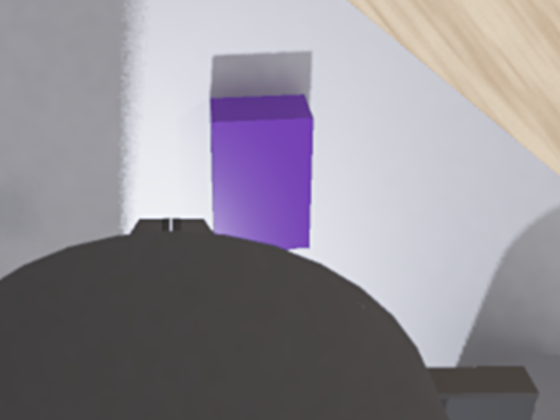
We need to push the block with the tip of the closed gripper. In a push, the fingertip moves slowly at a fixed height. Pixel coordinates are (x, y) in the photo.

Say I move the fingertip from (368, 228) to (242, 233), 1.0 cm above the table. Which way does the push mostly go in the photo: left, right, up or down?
left

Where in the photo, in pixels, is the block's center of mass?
(259, 173)

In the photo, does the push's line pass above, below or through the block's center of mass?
Below it

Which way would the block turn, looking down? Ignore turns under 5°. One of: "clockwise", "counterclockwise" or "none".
clockwise
